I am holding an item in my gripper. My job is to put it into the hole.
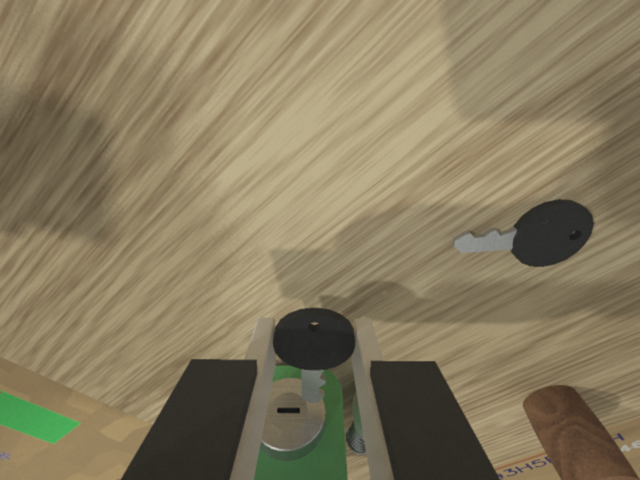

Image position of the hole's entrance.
x=288, y=410
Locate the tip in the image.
x=313, y=400
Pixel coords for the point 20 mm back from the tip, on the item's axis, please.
x=313, y=366
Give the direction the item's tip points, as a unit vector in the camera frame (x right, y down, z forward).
[-0.02, 0.84, 0.54]
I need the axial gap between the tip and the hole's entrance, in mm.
6.5
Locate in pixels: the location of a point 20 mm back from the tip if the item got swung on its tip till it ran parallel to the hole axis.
x=313, y=366
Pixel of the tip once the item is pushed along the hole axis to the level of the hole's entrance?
x=313, y=410
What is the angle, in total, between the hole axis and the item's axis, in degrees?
0
